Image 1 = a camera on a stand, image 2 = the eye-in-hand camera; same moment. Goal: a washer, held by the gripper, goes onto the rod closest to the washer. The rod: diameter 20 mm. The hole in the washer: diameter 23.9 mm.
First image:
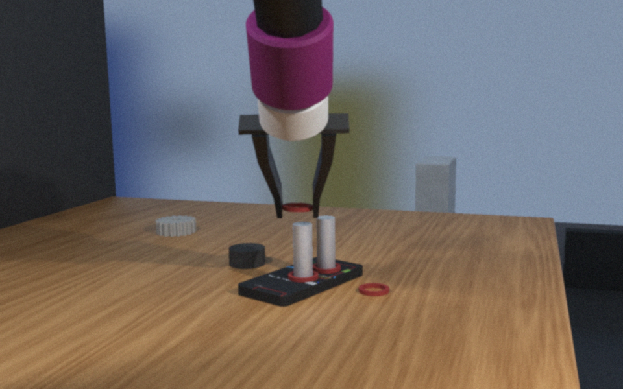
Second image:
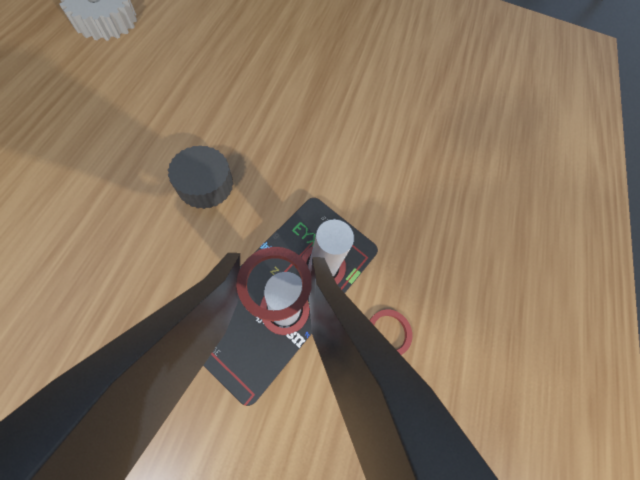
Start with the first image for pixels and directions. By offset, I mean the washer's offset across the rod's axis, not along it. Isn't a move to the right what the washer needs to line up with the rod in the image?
Yes
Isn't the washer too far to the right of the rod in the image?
No
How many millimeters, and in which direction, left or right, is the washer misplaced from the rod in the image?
4.6 mm, left
